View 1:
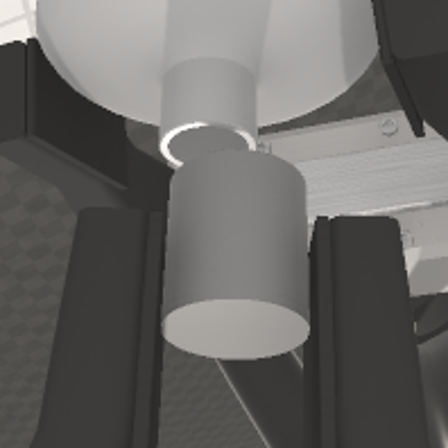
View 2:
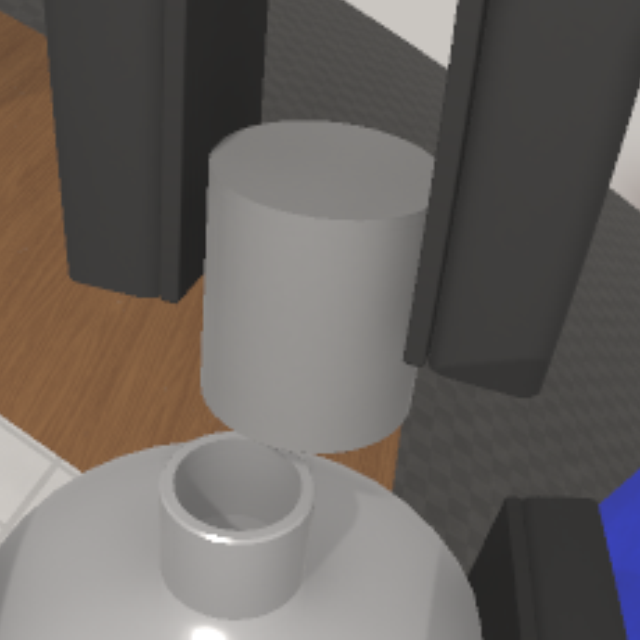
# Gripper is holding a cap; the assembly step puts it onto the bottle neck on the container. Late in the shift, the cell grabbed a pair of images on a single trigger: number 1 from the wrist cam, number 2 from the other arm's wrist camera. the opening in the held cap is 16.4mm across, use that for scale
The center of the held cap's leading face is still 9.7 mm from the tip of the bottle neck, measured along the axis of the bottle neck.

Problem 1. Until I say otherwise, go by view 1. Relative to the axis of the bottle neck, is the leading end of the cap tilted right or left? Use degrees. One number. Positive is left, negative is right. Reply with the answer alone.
-1
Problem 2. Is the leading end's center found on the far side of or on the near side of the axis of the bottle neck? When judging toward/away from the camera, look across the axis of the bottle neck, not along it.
near side
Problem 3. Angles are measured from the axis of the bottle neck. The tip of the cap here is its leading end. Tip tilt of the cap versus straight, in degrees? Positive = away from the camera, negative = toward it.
+4°
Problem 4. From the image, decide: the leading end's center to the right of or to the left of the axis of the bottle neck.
right
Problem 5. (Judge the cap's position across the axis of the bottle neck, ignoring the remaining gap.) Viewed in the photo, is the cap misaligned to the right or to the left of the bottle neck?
Right
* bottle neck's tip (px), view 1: [208, 147]
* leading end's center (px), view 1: [238, 187]
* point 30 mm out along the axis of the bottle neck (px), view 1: [205, 331]
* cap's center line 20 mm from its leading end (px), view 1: [235, 312]
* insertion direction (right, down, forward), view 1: [0.02, -0.89, 0.45]
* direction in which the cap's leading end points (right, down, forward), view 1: [0.05, -0.86, 0.52]
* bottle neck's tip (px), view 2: [237, 482]
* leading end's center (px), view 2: [306, 388]
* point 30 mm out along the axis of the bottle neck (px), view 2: [253, 216]
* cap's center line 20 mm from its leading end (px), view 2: [326, 195]
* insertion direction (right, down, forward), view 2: [-0.02, 0.69, 0.73]
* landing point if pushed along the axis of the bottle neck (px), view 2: [297, 462]
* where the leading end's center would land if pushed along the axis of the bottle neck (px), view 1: [237, 130]
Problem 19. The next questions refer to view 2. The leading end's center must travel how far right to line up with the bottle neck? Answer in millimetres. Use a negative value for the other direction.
-5.7
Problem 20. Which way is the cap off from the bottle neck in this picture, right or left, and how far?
Right, 5.7 mm
